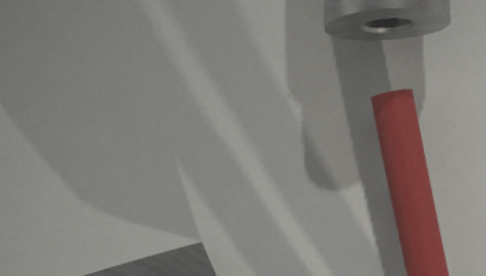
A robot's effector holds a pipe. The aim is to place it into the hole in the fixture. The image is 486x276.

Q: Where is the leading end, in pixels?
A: (391, 94)

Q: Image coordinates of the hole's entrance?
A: (387, 25)

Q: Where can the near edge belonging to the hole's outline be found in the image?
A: (387, 19)

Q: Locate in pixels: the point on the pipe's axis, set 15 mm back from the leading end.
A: (410, 192)

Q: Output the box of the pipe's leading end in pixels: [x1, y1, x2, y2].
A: [370, 88, 412, 99]

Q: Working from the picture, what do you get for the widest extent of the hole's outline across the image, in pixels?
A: 48

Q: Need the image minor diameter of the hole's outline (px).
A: 12

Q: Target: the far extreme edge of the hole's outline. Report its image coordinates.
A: (387, 31)

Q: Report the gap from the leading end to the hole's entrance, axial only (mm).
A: 9.1

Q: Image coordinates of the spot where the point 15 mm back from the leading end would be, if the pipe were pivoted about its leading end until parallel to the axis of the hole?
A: (397, 194)

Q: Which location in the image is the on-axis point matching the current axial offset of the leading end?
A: (389, 88)

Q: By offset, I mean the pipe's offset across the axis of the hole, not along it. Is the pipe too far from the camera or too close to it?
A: Too far from the camera, by 5.4 mm.

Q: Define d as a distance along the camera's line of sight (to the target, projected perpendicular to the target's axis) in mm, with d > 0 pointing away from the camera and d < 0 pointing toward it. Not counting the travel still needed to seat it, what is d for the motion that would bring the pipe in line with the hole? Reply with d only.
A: -5.4

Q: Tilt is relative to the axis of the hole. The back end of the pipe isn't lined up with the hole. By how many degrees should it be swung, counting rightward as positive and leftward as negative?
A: -8°

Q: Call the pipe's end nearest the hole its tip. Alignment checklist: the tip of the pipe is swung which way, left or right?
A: left
